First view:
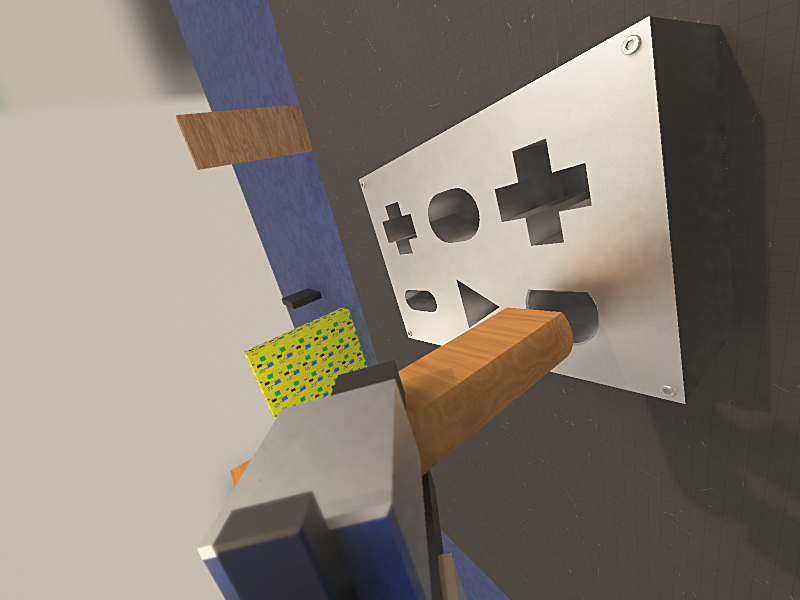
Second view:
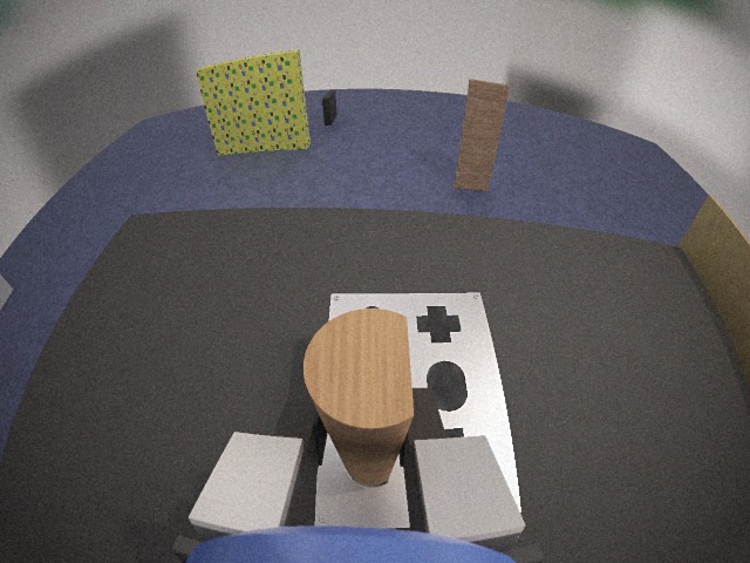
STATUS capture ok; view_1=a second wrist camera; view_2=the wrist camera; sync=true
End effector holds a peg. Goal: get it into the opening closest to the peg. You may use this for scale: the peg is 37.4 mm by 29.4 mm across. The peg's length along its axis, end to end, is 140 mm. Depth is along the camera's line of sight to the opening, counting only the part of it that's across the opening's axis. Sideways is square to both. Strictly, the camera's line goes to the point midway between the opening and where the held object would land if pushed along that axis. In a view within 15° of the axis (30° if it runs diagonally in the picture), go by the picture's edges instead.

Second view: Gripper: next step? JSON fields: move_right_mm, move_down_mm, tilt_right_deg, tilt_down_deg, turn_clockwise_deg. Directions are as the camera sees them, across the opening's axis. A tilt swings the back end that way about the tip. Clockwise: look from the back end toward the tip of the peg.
{"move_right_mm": 0.0, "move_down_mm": -0.5, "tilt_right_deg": -1, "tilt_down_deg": 1, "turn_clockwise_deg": 0}
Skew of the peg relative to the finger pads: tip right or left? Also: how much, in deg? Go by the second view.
0.0°
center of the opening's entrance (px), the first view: (559, 311)
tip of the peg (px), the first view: (536, 329)
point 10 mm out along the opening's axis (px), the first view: (549, 319)
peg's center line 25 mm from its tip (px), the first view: (504, 351)
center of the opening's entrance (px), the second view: (372, 462)
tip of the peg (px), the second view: (371, 458)
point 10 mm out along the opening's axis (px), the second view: (371, 460)
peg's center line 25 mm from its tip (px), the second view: (371, 450)
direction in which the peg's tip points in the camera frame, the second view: [0.00, 0.66, 0.75]
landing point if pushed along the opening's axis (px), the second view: (372, 462)
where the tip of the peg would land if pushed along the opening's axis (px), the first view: (560, 311)
